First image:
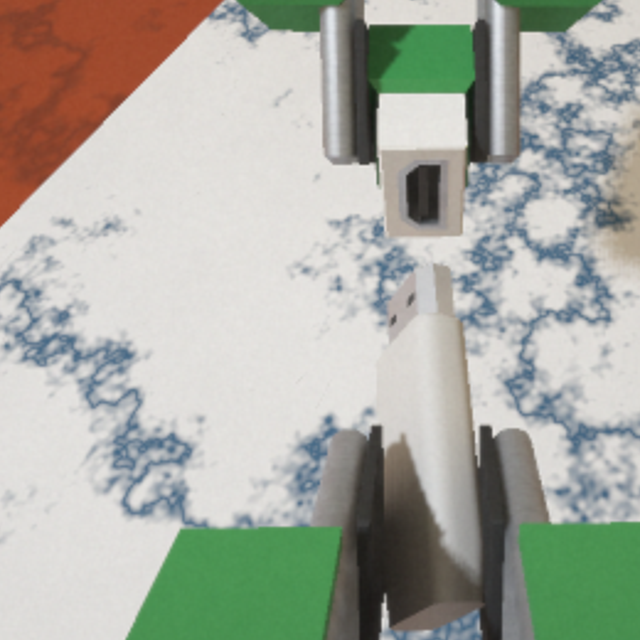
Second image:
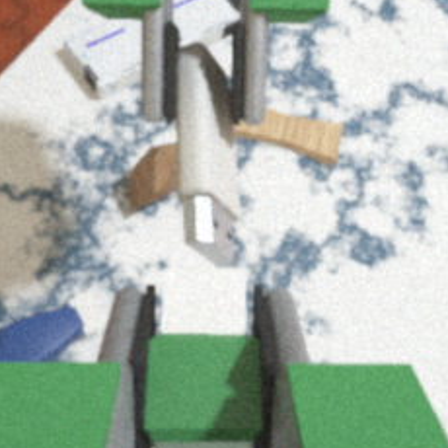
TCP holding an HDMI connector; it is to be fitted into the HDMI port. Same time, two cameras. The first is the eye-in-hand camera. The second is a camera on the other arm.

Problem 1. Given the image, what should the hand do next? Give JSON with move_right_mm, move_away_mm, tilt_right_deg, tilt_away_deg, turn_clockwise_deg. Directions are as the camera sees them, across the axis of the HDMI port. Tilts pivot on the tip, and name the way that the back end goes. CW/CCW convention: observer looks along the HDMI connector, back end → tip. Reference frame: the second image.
{"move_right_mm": -1.4, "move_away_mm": -8.4, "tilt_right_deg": 3, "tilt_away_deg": 2, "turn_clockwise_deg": -26}

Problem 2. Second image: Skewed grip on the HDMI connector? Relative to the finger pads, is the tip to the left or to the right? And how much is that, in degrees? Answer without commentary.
right, 4°

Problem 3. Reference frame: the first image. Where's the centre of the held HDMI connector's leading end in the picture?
[414, 288]

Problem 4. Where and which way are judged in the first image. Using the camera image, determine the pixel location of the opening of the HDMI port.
[423, 196]

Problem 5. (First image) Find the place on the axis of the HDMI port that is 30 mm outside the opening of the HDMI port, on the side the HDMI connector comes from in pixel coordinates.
[425, 389]

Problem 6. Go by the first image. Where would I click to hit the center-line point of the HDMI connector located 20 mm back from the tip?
[422, 415]

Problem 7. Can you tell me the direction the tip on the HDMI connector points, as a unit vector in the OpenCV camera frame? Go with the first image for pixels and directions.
[-0.09, -0.81, 0.58]

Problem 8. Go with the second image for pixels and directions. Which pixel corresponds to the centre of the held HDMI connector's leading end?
[212, 254]

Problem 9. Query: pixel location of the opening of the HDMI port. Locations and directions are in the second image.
[204, 292]

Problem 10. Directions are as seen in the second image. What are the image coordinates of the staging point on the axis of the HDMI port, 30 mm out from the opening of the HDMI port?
[205, 140]

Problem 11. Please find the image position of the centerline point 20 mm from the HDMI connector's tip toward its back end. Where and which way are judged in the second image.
[207, 160]

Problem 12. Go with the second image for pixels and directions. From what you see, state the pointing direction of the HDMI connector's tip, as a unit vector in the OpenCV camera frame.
[0.05, 0.86, -0.51]

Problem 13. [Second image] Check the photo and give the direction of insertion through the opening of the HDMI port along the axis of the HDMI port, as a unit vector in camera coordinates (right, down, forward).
[0.00, 0.84, -0.54]

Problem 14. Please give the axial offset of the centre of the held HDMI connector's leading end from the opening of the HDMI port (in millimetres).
10.4 mm

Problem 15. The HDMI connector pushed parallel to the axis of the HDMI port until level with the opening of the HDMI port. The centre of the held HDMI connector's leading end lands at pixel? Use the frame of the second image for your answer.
[212, 309]

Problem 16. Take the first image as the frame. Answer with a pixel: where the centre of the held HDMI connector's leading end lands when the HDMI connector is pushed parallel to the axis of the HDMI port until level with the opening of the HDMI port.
[414, 229]

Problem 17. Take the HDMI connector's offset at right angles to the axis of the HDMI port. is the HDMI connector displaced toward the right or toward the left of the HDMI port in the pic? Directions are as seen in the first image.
toward the left
